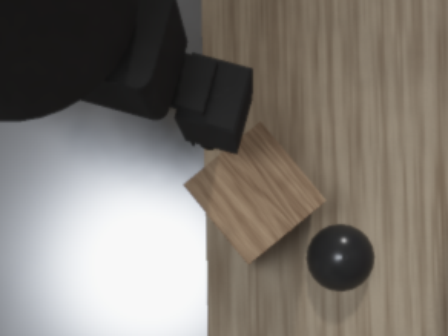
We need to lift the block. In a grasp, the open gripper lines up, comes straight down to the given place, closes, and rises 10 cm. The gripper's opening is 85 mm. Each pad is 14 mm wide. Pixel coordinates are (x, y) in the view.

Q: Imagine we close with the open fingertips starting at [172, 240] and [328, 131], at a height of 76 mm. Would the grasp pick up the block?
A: No
